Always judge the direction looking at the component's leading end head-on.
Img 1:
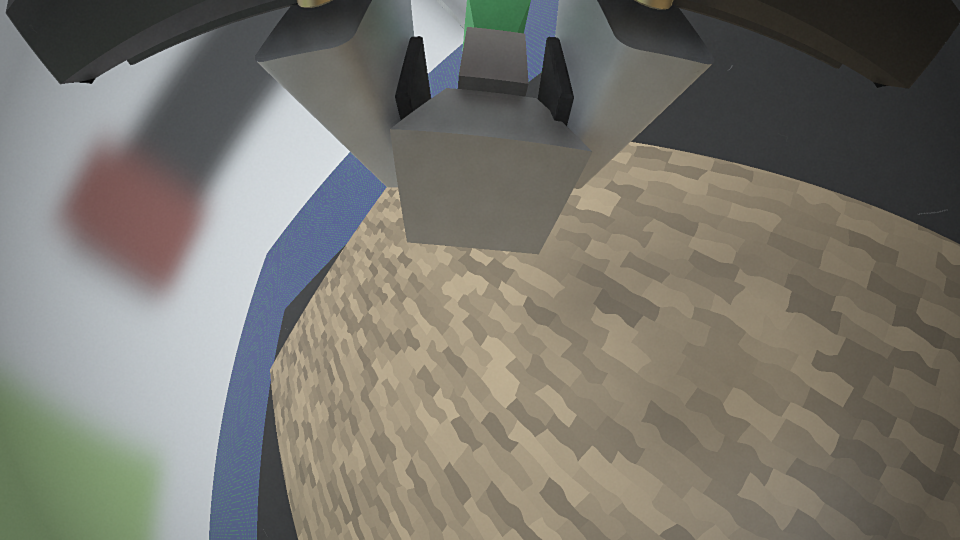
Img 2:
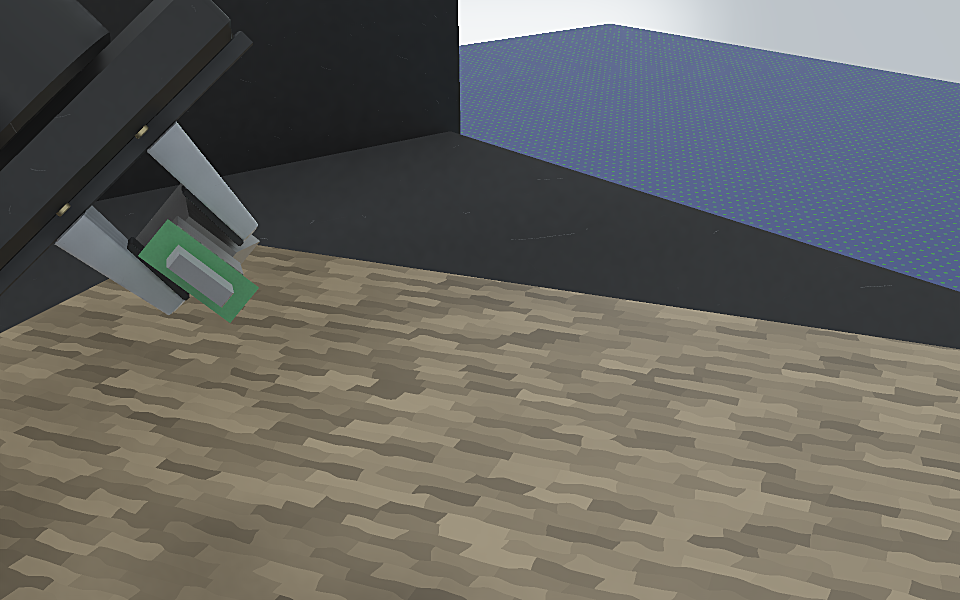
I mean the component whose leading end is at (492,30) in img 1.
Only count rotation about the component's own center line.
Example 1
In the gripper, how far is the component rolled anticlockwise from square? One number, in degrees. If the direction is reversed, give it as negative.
6
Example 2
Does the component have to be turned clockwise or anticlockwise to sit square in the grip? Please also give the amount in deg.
6° clockwise
